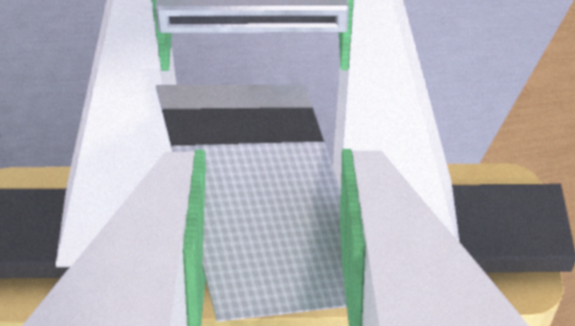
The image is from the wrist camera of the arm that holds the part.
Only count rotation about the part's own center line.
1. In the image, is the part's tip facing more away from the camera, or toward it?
away
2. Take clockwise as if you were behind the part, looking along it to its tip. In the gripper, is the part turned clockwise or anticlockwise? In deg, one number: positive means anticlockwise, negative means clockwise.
-22
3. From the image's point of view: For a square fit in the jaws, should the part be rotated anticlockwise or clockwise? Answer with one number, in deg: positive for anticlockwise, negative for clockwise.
22
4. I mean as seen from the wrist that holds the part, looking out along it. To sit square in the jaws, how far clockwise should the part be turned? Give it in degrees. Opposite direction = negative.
-22
